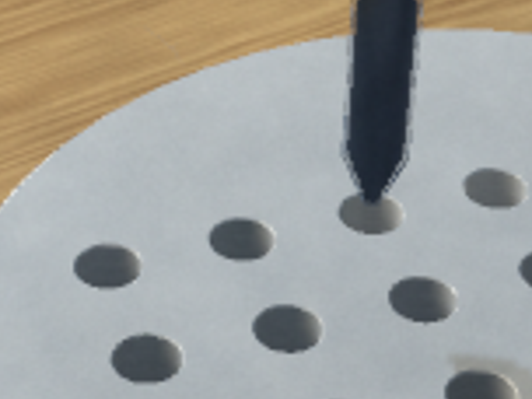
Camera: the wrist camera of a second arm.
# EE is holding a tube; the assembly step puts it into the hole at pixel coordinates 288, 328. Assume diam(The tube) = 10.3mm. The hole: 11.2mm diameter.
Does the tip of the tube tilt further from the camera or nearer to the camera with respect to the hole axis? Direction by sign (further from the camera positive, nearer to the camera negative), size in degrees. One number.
0
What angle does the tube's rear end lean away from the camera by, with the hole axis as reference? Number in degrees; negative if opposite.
0
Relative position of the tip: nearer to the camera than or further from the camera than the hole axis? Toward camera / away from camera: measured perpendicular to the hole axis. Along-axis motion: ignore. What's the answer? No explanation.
further
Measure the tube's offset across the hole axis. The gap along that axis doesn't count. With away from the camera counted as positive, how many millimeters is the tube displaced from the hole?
5.2 mm
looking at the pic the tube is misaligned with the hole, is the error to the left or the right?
to the right
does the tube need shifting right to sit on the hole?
no
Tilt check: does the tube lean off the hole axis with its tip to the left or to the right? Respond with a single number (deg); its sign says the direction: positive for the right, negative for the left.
0
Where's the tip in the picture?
[371, 202]
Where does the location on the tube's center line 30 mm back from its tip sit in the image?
[384, 38]
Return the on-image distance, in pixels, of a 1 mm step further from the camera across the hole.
4.1
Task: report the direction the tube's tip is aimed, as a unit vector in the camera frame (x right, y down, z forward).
[-0.02, 0.72, 0.69]
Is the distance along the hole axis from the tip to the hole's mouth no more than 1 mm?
no
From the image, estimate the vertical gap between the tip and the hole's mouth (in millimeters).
22.9 mm
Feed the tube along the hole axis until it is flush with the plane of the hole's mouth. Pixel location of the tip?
[362, 311]
